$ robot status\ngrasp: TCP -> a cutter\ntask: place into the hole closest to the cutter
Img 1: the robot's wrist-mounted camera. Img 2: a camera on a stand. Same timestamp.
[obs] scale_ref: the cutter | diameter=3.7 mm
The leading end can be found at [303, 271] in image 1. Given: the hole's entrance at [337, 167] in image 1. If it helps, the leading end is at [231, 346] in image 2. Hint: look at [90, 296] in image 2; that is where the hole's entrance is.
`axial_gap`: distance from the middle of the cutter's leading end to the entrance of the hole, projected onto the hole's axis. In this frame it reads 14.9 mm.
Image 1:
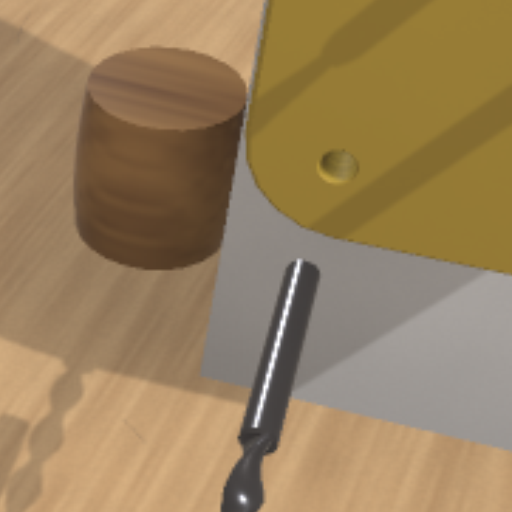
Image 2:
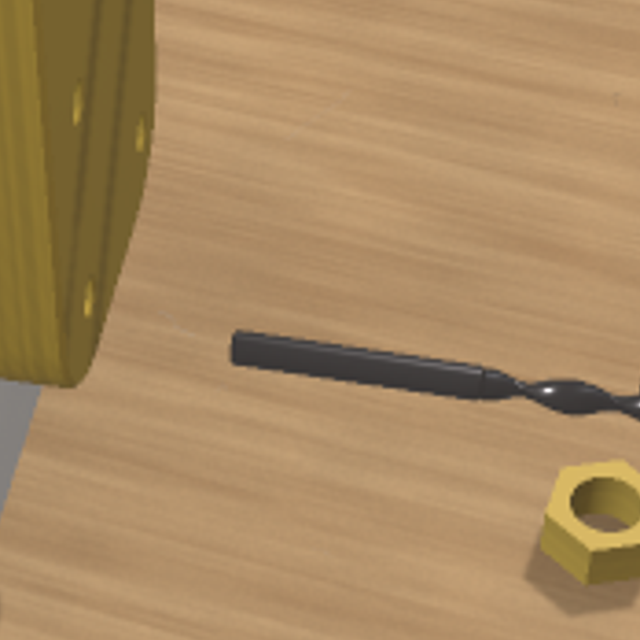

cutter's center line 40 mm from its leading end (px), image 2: [628, 405]
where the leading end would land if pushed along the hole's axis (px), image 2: [89, 328]

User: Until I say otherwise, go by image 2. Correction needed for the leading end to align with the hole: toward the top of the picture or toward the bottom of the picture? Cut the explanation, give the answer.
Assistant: up

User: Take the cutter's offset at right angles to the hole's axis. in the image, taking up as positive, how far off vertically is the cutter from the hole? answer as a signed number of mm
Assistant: -3.3 mm
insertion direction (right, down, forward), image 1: [0.34, -0.63, 0.70]
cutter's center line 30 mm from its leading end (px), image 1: [248, 477]
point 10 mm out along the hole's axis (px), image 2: [185, 308]
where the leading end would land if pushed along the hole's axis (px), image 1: [323, 194]
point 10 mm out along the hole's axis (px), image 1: [324, 217]

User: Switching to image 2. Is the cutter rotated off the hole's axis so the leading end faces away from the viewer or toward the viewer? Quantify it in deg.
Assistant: toward, 1 deg

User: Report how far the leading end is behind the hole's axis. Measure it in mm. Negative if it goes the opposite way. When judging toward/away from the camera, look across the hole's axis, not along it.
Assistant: +2.2
